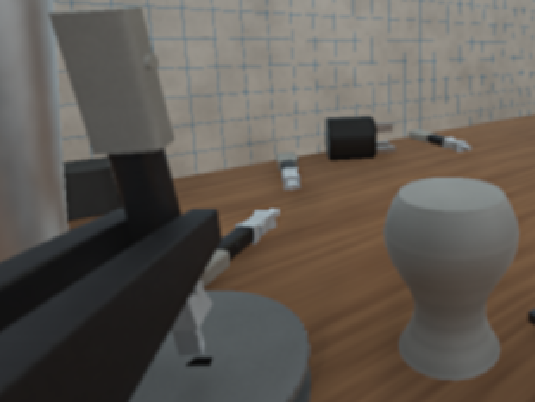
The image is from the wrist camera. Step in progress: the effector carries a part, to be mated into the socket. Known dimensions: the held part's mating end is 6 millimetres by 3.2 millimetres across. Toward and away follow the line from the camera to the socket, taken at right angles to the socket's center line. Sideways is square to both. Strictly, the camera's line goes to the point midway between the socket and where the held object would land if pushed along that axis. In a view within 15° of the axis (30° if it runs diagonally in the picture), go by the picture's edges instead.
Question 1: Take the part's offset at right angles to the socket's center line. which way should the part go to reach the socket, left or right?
right
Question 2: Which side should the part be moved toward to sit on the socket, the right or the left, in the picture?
right
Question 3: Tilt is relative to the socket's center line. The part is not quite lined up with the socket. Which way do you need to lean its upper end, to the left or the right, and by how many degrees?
To the right, 7°
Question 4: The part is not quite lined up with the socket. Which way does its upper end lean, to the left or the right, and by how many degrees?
To the left, 7°
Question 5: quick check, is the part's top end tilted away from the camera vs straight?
no
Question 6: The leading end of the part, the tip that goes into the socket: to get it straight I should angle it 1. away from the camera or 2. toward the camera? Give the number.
2
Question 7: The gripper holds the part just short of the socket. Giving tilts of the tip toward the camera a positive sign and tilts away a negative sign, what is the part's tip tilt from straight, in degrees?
-6°
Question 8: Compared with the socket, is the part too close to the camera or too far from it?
Too close
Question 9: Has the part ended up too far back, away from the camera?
No
